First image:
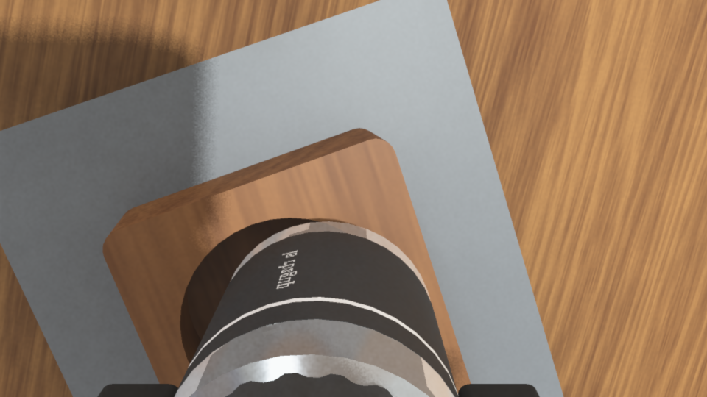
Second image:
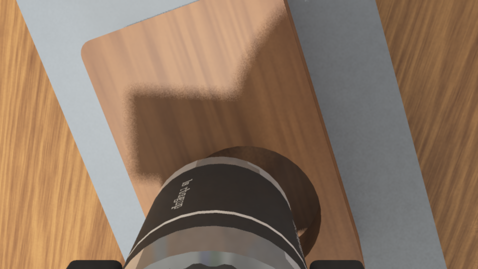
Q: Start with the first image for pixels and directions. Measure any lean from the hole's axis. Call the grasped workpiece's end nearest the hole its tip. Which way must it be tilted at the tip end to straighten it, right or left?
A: left
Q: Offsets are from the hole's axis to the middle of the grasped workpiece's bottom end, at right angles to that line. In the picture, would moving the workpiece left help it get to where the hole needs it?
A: Yes
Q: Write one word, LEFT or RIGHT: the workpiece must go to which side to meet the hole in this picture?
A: LEFT
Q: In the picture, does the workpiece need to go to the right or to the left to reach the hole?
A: It needs to go to the left.
